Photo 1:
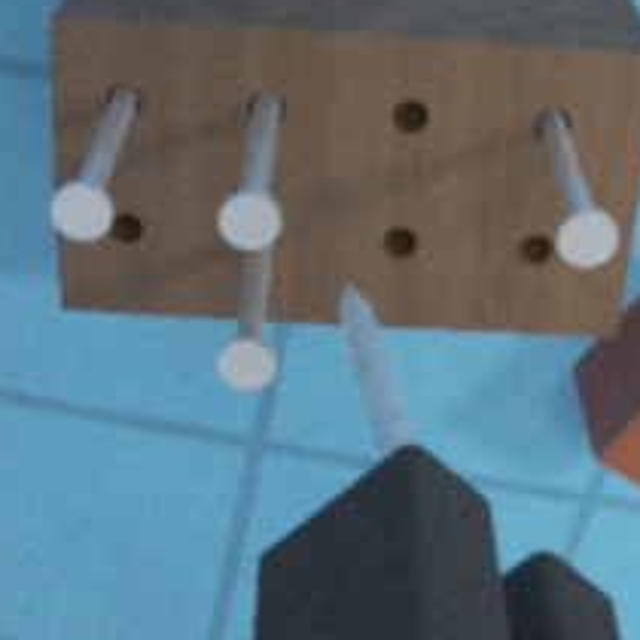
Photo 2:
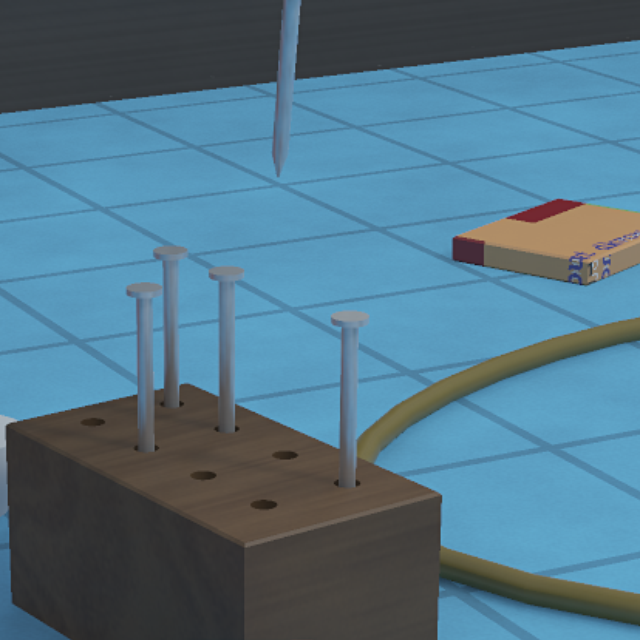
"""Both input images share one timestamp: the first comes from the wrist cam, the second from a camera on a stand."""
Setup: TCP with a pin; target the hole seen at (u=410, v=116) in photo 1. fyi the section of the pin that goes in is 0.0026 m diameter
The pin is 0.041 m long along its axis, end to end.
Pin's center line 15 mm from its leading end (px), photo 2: (285, 86)
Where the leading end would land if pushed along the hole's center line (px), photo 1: (350, 84)
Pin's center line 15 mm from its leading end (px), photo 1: (380, 396)
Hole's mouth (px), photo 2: (285, 455)
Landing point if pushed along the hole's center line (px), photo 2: (276, 439)

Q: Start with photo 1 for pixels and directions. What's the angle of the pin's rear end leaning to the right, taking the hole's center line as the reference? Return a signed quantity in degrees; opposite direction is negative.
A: 9.2

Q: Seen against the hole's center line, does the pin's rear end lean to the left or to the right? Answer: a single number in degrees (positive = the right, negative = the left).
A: 9.2

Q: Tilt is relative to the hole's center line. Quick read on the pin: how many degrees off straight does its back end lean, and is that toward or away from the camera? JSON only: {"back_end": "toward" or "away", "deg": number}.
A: {"back_end": "away", "deg": 3.3}

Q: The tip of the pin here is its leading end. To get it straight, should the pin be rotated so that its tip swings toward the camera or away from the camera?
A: Away from the camera
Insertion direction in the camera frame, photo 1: [-0.07, -0.46, 0.89]
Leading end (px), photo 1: (347, 286)
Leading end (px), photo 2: (278, 176)
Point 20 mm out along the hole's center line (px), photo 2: (286, 336)

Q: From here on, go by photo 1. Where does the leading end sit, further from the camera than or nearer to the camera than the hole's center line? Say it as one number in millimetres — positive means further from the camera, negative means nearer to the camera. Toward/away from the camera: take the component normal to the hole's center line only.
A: -4.2

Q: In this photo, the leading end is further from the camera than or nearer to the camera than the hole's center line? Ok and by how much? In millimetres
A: Nearer, 4.2 mm

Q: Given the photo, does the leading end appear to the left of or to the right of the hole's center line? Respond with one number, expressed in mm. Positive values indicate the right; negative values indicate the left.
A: -6.6
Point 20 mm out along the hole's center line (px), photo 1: (417, 197)
